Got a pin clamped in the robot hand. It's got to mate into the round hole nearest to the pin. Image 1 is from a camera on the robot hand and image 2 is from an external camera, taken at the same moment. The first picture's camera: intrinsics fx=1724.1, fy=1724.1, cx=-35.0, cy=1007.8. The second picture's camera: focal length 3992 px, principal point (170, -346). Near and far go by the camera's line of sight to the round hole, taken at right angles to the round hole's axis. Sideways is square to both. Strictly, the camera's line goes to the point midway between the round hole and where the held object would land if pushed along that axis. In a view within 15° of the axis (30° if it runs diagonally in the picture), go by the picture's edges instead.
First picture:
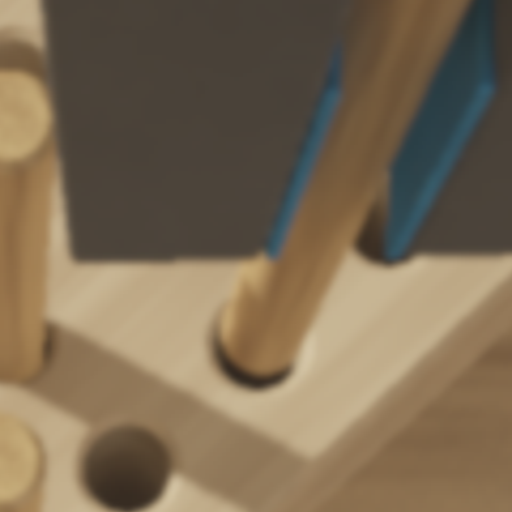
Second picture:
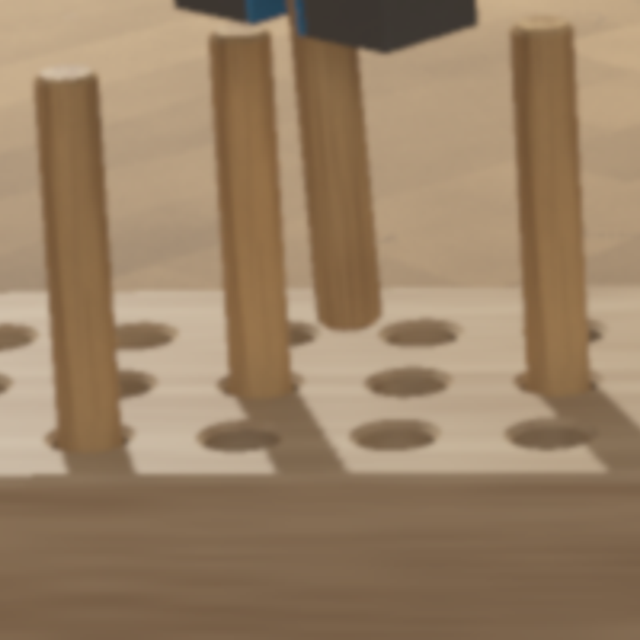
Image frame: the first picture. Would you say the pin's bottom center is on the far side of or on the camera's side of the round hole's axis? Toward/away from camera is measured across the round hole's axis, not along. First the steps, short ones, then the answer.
The first picture: bottom at (262, 333), round hole at (259, 343)
The second picture: bottom at (350, 322), round hole at (395, 434)
Let g be the gap along the axis, d the offset away from the first picture's camera, and s the offset to the right in the first picture
s ≈ -0.1 mm
In the first picture it looks 0.6 mm out along the axis: 0.36 g + 0.93 d = 0.6
In the second picture it looks 9.0 mm out along the axis: 0.94 g + 0.11 d - 0.33 s = 9.0
Solving: g = 9.9 mm, d = -3.2 mm
Answer: Camera's side
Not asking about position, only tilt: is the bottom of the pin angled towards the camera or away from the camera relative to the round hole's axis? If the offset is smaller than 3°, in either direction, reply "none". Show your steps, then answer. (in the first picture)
If it were straight, the pin would be seen about 22° from end-on
It's seen about 20° from end-on
Its top leans 22 - 20 = 2° towards the camera, so its bottom points away from the camera
Answer: none
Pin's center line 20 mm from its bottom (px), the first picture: (314, 205)
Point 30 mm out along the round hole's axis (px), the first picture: (345, 134)
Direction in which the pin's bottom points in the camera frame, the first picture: [0.04, -0.05, 1.00]
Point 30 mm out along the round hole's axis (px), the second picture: (375, 76)
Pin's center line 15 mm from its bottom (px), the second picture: (333, 144)
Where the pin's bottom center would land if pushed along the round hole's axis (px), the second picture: (356, 440)
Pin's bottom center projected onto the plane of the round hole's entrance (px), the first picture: (241, 386)
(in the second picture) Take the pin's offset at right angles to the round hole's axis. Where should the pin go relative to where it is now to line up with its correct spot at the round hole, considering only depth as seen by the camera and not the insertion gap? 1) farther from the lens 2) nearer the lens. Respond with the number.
1
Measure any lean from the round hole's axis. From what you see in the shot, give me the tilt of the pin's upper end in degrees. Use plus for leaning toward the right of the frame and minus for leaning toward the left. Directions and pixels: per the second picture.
-2°
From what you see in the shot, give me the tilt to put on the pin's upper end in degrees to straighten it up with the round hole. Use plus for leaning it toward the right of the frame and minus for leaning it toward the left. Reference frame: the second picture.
2°
